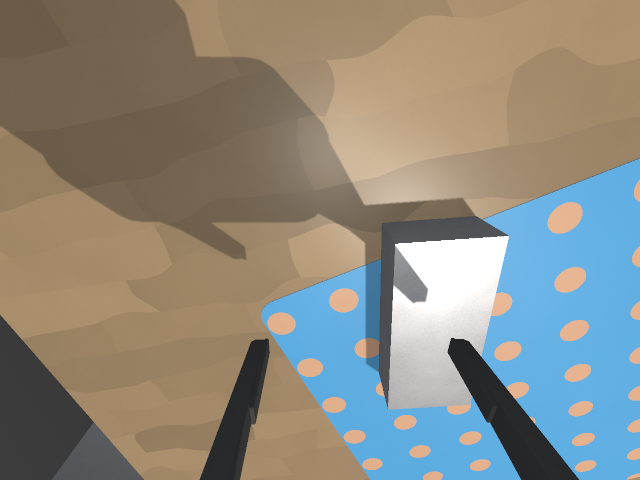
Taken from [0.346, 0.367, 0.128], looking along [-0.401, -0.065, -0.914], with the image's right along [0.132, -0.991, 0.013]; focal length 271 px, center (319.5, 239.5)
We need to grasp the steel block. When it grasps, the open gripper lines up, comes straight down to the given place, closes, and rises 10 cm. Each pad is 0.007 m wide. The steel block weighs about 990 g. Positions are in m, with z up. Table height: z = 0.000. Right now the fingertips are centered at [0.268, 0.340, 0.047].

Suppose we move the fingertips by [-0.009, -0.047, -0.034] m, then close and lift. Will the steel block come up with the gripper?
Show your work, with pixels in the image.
Open fingertips: [367, 317] and [499, 317]
Their height above the table: 0.013 m
Way in: clear.
The fingers overlap it by 0.012 m from their tips.
Width at the pads: 0.047 m
Once gripped, the pads press on it about 5° from head-on.
Weight: about 990 g
Center of mass: [428, 319], 0.002 m horizontally from the middle of where it's gripped
The pads can hold that.
Answer: Yes.

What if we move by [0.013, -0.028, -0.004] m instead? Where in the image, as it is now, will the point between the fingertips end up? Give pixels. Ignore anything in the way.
[434, 318]

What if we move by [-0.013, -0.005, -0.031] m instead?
[355, 319]
